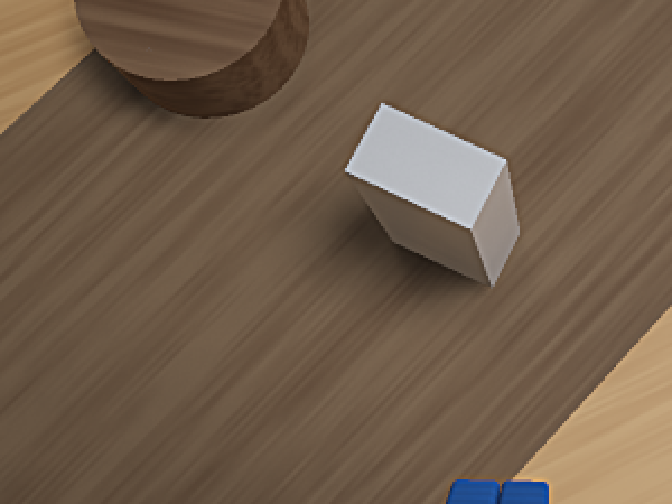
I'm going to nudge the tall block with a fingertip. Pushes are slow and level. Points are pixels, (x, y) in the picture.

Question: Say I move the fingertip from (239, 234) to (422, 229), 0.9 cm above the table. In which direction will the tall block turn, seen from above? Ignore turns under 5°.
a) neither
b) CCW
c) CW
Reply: a
